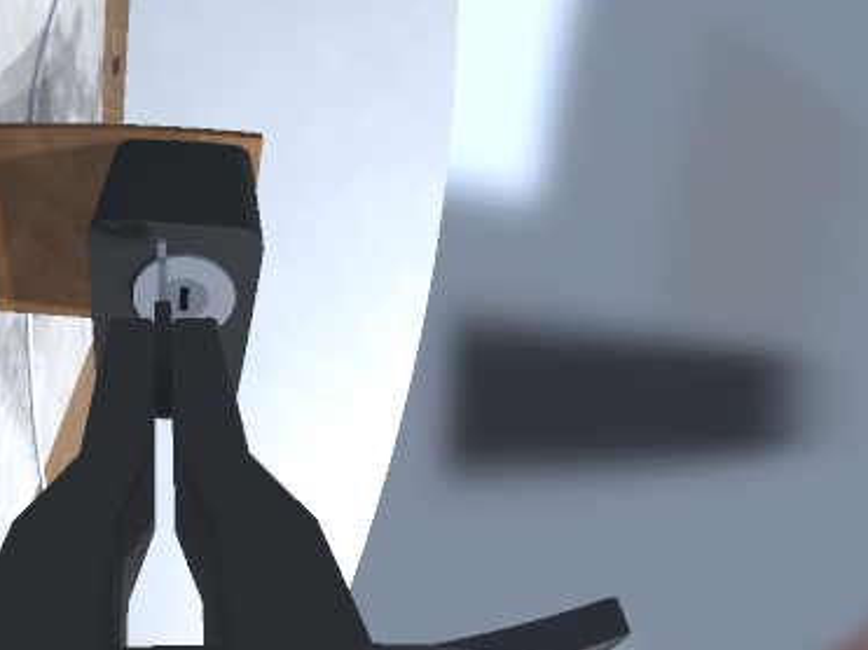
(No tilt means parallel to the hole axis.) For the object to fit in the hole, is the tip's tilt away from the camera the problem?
Yes

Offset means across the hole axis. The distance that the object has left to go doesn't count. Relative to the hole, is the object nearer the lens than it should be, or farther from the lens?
Nearer

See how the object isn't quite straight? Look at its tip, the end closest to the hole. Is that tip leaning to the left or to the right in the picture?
Left

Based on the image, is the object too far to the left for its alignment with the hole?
Yes
